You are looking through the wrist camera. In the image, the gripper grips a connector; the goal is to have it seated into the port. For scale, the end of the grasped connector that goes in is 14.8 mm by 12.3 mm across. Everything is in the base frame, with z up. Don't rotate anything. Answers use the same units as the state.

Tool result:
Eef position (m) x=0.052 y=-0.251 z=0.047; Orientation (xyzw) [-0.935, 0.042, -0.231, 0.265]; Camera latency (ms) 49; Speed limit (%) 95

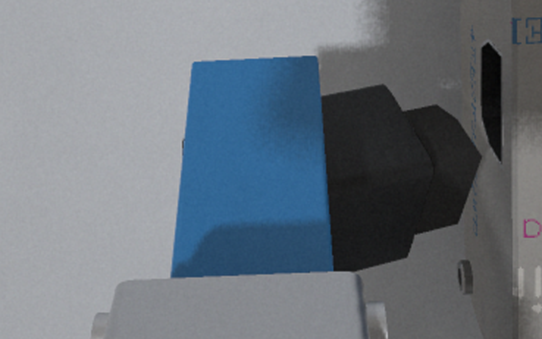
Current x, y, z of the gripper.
x=0.052 y=-0.251 z=0.047
